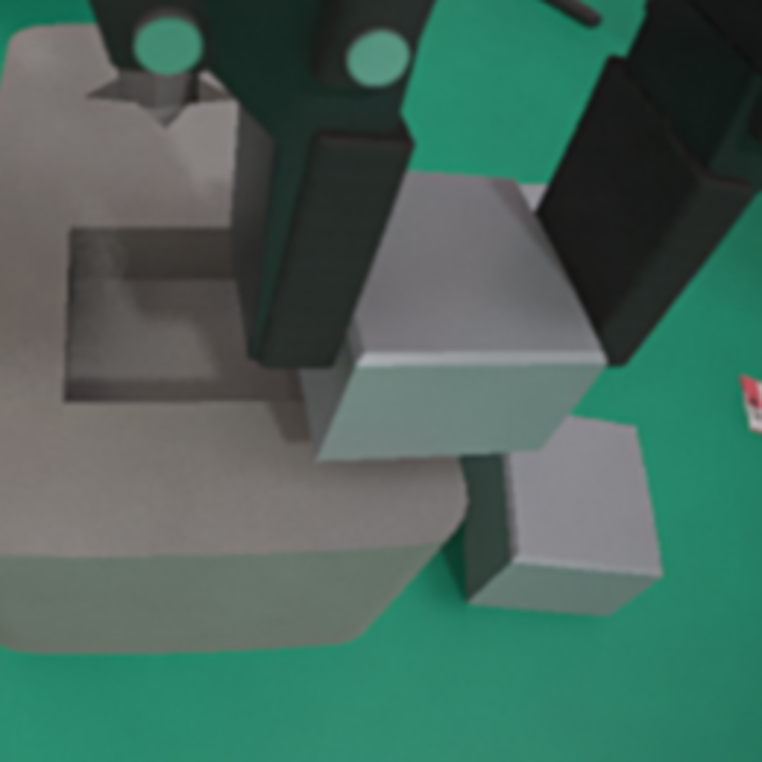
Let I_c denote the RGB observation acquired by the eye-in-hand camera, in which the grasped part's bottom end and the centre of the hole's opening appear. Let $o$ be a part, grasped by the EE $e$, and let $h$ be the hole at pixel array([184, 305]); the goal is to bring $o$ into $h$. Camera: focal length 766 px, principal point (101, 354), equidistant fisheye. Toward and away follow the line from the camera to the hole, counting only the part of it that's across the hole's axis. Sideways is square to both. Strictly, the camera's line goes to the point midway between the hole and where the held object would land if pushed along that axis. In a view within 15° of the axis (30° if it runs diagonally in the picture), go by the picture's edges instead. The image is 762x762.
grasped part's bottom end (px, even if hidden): (405, 359)
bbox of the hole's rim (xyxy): [62, 226, 317, 402]
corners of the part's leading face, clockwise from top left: (284, 278), (468, 282), (529, 448), (320, 457)
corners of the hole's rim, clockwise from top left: (69, 226), (280, 228), (317, 401), (62, 402)
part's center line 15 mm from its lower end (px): (438, 286)
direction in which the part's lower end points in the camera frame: [0.01, 0.62, 0.79]
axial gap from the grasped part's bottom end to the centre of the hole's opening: 5.4 mm
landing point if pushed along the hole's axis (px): (394, 382)

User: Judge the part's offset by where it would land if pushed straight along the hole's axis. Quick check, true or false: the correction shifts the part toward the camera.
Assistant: False

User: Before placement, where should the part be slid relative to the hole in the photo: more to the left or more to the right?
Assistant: It should be slid more to the left.

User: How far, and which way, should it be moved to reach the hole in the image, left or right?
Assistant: 33.4 mm left

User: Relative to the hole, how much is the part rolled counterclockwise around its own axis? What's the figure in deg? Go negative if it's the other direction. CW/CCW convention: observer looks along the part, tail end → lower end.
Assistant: 0.0
